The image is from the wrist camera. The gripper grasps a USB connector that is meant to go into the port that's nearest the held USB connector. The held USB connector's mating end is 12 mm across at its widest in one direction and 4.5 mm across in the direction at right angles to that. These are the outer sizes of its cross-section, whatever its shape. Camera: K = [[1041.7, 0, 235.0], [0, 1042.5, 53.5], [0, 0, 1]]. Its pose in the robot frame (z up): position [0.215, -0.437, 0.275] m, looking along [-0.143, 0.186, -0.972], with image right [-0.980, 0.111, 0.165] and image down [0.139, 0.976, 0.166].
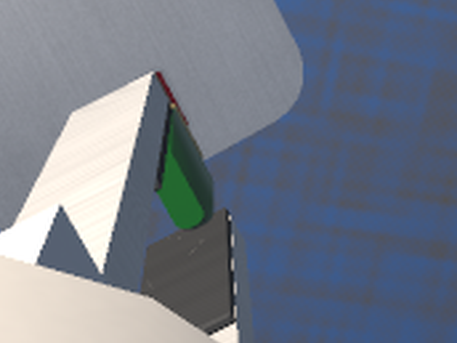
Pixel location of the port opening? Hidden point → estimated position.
(163, 104)
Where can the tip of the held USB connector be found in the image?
(179, 134)
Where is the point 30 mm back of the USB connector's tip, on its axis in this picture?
(173, 185)
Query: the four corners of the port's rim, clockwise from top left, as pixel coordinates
(136, 82), (159, 70), (189, 124), (166, 137)
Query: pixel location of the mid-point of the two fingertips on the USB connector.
(159, 178)
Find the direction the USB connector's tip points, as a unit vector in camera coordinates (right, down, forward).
[-0.02, -0.20, 0.98]
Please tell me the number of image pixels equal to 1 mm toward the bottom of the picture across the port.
4.9
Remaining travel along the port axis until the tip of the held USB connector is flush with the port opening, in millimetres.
Hard to tell from nearly end-on: about 0 to 17 mm. A look from the side would settle it.
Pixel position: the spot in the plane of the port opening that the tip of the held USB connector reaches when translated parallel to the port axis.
(172, 121)
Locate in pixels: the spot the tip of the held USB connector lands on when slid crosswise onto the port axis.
(169, 116)
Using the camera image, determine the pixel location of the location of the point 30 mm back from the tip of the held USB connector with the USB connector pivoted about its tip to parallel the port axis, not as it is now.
(200, 180)
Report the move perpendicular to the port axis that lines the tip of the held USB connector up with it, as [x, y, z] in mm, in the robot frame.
[1.5, -3.7, 0.0]
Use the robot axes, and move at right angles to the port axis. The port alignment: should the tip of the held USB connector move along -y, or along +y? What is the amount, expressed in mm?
-y, 3.7 mm
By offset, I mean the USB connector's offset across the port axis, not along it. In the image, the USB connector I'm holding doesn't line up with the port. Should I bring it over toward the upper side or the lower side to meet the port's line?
upper
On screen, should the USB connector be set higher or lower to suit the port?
higher
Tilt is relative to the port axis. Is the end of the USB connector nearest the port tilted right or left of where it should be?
right
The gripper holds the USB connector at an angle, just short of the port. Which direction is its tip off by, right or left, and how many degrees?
Right, 8.1 degrees
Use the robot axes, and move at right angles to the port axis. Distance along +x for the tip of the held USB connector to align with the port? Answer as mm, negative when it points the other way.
1.5
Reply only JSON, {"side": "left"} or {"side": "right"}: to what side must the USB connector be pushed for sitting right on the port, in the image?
{"side": "left"}
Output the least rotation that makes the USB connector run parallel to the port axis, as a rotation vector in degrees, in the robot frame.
[1, -8, 0]
